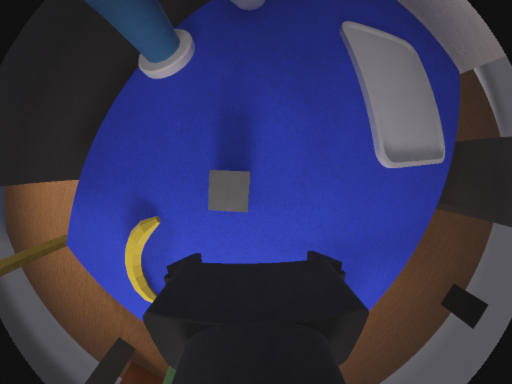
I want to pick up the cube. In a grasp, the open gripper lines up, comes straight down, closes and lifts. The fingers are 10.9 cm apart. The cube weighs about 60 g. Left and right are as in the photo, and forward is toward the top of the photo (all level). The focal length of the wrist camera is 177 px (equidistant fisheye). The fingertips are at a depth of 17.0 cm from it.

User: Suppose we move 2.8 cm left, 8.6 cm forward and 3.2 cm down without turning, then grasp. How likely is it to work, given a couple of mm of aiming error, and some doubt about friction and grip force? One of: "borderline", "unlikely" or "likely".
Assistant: likely
